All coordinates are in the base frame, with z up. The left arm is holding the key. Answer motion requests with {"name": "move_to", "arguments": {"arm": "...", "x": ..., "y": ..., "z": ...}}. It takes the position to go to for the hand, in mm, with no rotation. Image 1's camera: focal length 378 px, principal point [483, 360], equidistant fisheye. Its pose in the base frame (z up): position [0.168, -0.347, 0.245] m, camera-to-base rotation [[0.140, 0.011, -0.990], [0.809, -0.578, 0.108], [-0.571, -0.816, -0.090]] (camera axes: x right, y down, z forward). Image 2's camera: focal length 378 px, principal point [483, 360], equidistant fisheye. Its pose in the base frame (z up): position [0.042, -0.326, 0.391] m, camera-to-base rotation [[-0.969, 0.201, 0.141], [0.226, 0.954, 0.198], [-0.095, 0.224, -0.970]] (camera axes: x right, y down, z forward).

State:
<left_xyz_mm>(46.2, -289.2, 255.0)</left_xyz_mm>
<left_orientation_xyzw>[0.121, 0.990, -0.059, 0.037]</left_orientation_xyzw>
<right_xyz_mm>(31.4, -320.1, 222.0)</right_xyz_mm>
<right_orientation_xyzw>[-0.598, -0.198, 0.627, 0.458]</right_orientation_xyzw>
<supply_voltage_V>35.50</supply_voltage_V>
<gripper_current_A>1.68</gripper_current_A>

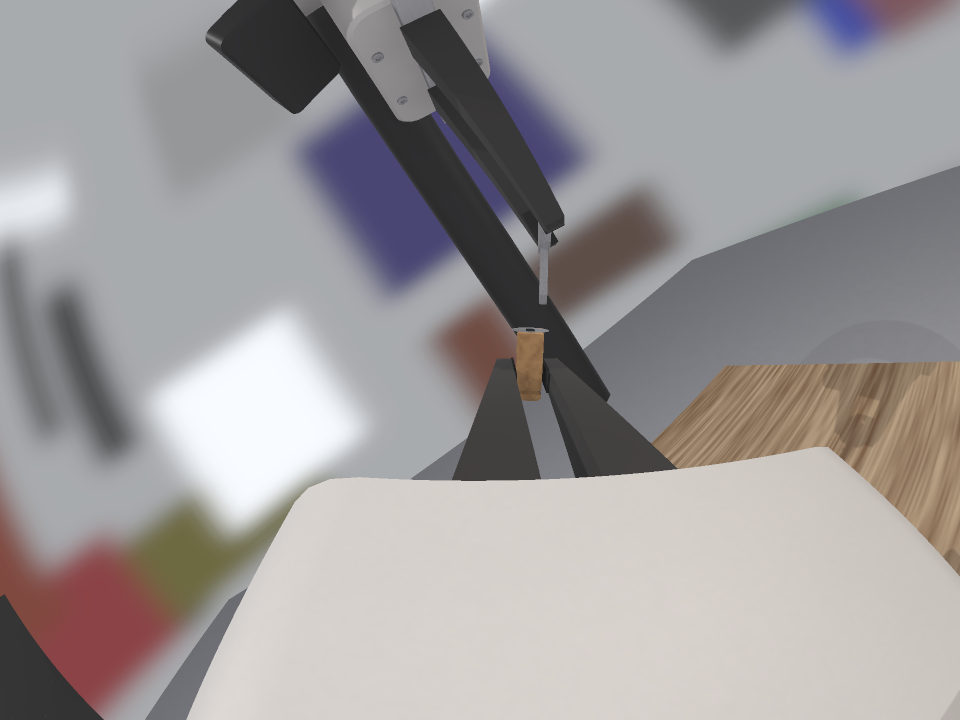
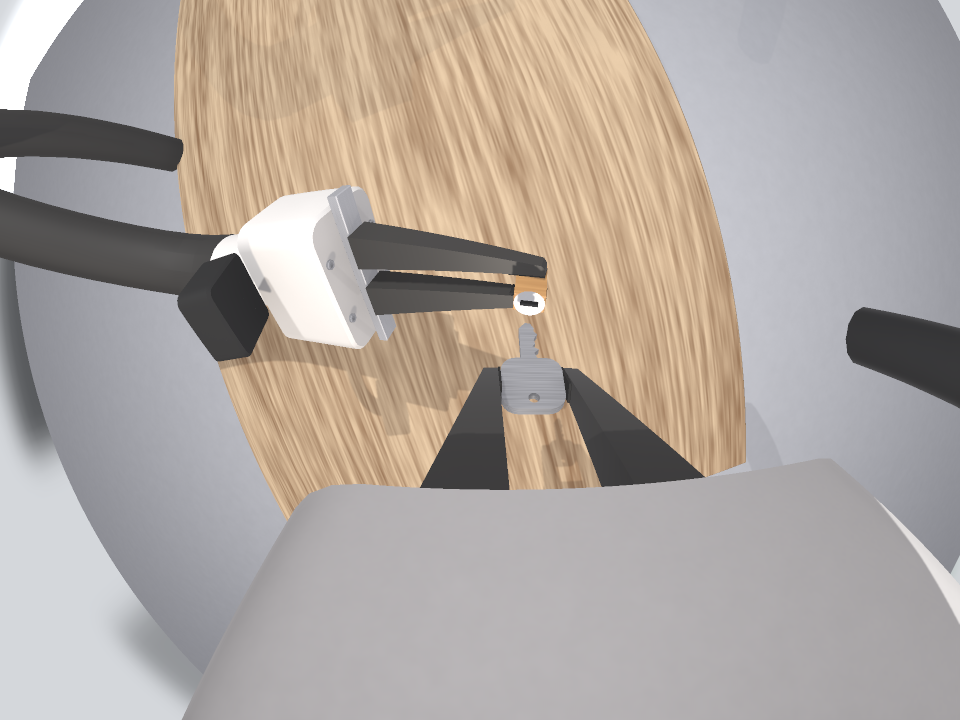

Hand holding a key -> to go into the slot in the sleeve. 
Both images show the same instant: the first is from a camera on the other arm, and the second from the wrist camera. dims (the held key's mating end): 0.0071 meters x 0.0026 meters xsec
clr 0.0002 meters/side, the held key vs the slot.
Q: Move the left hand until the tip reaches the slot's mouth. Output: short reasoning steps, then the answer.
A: Now at (46.2, -289.2, 255.0)
Move by (-2.9, -8.1, -5.1)
x: 46.2 - 2.9 = 43.3
y: -289.2 - 8.1 = -297.3
z: 255.0 - 5.1 = 249.9
Final answer: {"name": "move_to", "arguments": {"arm": "left", "x": 43.3, "y": -297.3, "z": 249.9}}
